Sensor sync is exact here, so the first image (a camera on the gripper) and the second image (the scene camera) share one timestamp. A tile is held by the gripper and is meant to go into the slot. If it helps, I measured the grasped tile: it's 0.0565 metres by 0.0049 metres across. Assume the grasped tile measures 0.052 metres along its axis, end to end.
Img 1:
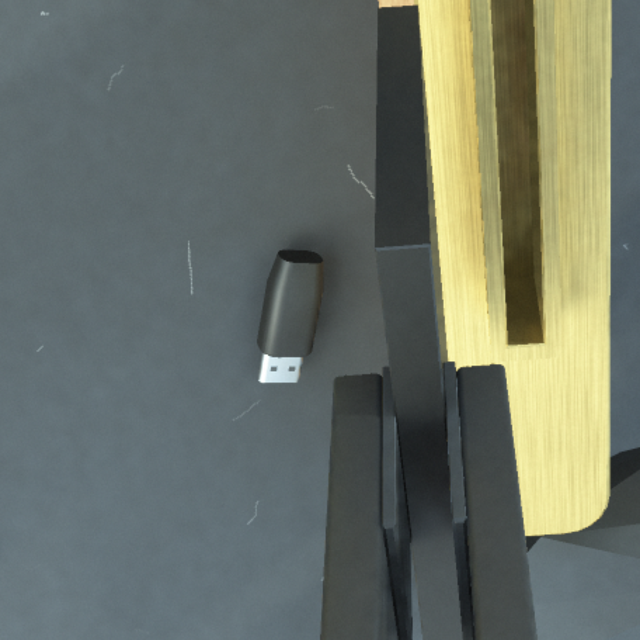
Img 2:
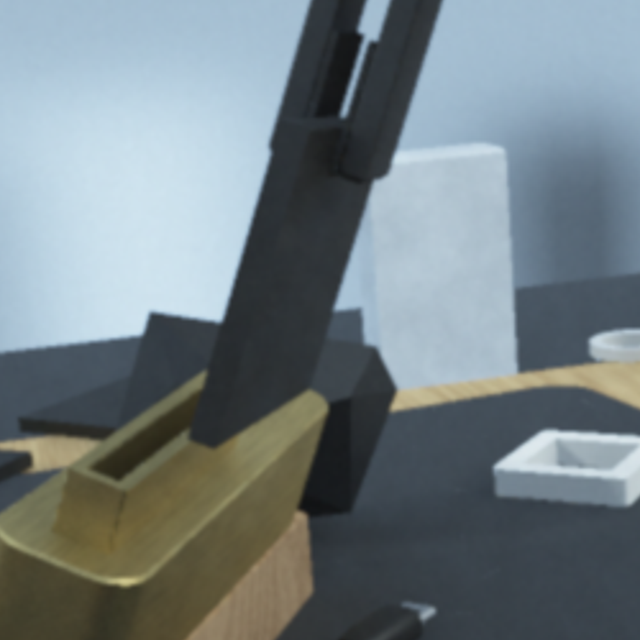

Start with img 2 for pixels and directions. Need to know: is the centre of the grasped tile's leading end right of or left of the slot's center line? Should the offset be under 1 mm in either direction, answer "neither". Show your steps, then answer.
Leading end at [253, 413], slot at [167, 426]
Gap along the axis ≈ 8.3 mm
Pushed straight in, it lands at [240, 455]
Its miss has a component of 78.2 px right
Scale that way ≈ 5.68 px/mm
Offset = 78.2 / 5.68 = 13.8 mm
So: Right

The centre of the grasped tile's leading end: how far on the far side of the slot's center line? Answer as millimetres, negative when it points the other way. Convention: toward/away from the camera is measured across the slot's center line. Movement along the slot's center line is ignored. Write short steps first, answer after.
Img 2: leading end at [253, 413], slot at [167, 426]
Img 1: leading end at [417, 206], slot at [519, 174]
Let g be the gap along the axis, d the offset away from img 2's camera, and s the offset to the right in img 2
s ≈ 13.8 mm
In img 2 it looks 6.2 mm out along the axis: 0.93 g + 0.37 d - 0.01 s = 6.2
In img 1 it looks 2.1 mm out along the axis: 0.43 g + 0.89 d + 0.14 s = 2.1
Solving: g = 8.3 mm, d = -3.8 mm
So: -3.8

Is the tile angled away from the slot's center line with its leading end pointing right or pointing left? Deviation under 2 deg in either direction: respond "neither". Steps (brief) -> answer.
Leading end at [253, 413]
50 mm back along its center line: [337, 134]
If it were straight, that would be at [334, 138]
The difference has a component of 2.4 px right
At about 6.07 px/mm, that's 2.4 / 6.07 = 0.4 mm
Its back end leans asin(0.4 / 50) = 0° that way
So: neither

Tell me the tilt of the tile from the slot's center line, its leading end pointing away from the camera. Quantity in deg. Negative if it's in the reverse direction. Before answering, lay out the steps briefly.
If it were straight, the tile would be seen about 69° from end-on
It's seen about 75° from end-on
Its back end leans 75 - 69 = 6° away from the camera, so its leading end points toward the camera
So: -6
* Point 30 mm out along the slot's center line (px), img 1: [535, 280]
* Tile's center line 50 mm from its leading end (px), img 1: [426, 464]
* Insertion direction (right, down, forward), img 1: [-0.05, -0.54, 0.84]
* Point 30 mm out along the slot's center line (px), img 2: [211, 269]
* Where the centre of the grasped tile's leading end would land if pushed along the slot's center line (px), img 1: [417, 179]
